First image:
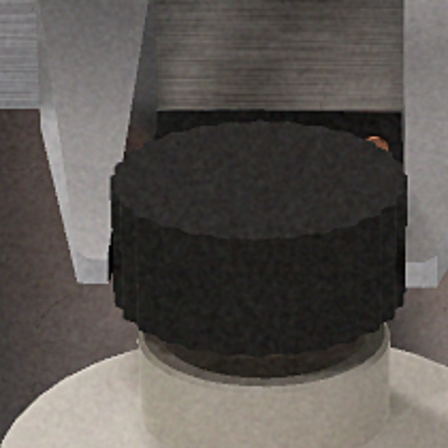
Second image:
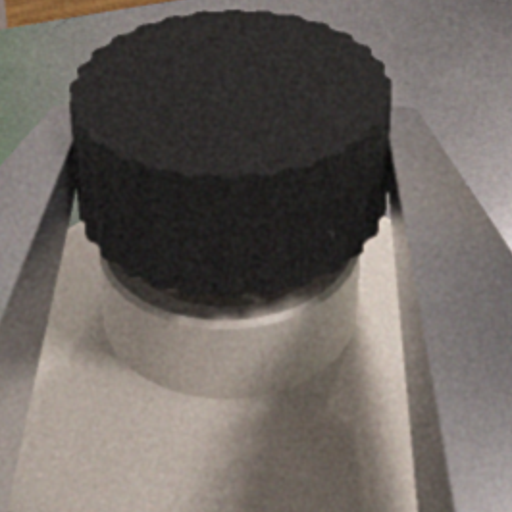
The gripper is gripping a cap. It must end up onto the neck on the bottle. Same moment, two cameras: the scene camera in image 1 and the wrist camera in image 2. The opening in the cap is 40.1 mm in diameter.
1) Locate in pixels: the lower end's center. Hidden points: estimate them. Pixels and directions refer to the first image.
[259, 290]
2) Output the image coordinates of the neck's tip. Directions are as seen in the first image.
[264, 330]
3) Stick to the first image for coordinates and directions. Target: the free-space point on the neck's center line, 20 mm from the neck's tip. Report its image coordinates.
[263, 210]
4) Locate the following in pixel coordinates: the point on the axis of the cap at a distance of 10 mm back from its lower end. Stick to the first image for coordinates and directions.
[259, 230]
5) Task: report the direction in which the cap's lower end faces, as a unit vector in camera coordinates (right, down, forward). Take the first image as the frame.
[0.01, 0.93, 0.38]
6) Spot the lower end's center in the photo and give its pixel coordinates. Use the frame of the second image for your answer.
[233, 194]
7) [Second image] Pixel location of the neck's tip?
[229, 233]
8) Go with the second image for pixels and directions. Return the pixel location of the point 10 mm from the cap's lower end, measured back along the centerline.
[232, 135]
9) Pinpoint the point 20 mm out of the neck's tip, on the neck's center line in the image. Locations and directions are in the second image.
[227, 117]
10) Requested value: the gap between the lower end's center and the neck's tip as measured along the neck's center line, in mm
6.9
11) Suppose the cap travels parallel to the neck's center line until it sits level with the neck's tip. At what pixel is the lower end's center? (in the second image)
[234, 232]
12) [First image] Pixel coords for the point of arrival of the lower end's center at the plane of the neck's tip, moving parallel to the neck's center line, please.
[259, 330]
